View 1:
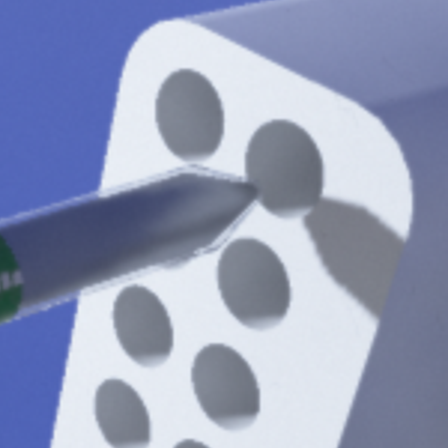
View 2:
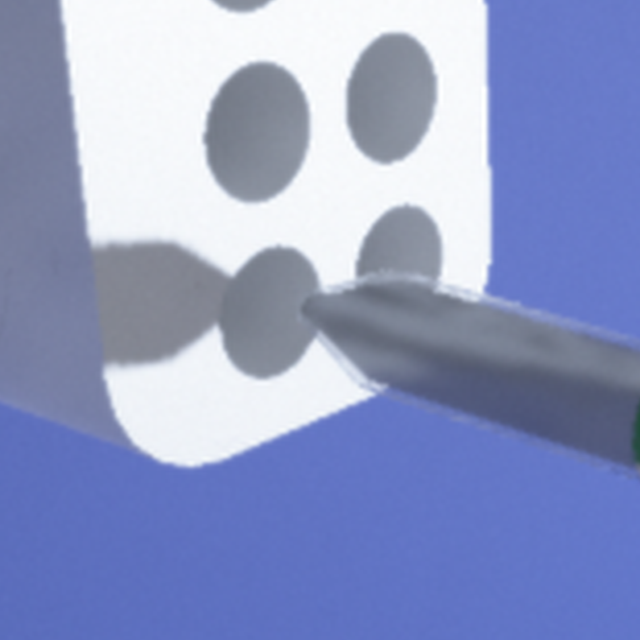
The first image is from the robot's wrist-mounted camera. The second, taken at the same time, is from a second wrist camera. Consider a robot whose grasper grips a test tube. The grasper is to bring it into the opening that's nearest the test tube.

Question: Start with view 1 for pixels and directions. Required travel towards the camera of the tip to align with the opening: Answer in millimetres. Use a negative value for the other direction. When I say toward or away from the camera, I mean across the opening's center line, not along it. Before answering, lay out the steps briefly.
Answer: View 1: tip at [255, 191], opening at [283, 169]
View 2: tip at [306, 305], opening at [272, 312]
Let g be the gap along the axis, d the offset away from view 1's camera, and s the offset downward in view 1
s ≈ 1.7 mm
In view 1 it looks 4.1 mm out along the axis: 0.69 g + 0.72 d = 4.1
In view 2 it looks -1.6 mm across the axis (down is positive): -0.91 d - 0.41 s = -1.6
Solving: g = 4.9 mm, d = 1.0 mm
=> 1.0
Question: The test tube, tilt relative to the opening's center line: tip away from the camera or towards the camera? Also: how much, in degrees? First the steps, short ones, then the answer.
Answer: If it were straight, the test tube would be seen about 45° from end-on
It's seen about 44° from end-on
Its rear end leans 45 - 44 = 1° towards the camera, so its tip points away from the camera
=> away, 1°
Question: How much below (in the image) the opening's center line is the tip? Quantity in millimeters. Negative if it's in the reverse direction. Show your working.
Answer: Tip at [255, 191], opening at [283, 169]
Gap along the axis ≈ 5.0 mm
Pushed straight in, it lands at [281, 183]
Its miss has a component of 12.8 px down in the image
Scale that way ≈ 7.5 px/mm
Offset = 12.8 / 7.5 = 1.7 mm
=> 1.7
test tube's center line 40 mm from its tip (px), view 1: [20, 265]
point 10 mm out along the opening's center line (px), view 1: [228, 185]
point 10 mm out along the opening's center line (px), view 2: [348, 335]
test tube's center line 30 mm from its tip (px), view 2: [544, 380]
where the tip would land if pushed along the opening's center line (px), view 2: [269, 294]
